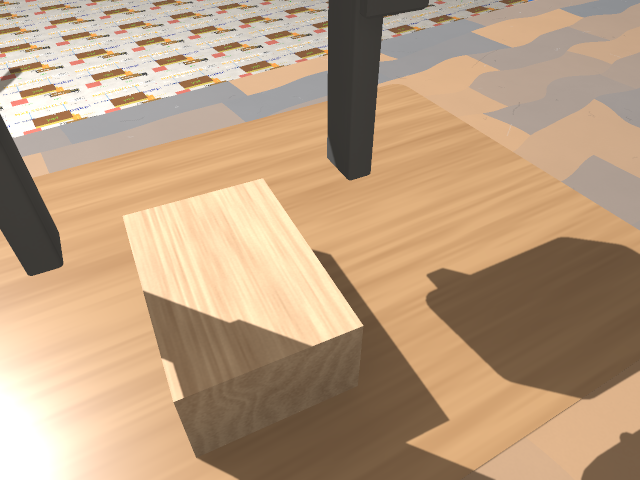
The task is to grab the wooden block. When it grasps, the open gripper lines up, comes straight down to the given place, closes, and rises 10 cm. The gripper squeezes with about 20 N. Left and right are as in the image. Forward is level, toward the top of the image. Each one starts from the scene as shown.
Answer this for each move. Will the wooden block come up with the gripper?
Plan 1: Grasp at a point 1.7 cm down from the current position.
Yes.
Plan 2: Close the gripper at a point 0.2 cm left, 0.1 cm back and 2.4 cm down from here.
Yes.
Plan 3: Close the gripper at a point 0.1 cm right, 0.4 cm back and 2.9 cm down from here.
Yes.
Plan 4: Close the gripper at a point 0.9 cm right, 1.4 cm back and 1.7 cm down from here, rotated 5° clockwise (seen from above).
Yes.
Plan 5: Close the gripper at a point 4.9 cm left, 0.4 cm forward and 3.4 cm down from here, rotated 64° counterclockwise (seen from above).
No.
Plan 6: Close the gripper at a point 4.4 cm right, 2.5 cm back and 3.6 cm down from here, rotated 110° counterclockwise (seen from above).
No.
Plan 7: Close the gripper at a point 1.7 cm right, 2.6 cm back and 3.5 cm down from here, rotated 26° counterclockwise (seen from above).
Yes.
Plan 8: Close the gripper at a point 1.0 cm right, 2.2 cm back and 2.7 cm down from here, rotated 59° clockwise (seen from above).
No.
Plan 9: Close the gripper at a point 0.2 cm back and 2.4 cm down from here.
Yes.
